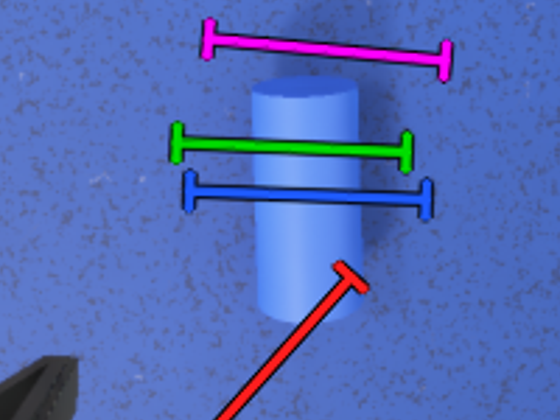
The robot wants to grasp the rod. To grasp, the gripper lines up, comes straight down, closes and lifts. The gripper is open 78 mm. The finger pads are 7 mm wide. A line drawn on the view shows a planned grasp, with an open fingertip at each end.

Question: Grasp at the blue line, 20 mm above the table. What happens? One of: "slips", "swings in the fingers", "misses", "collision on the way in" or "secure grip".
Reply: secure grip
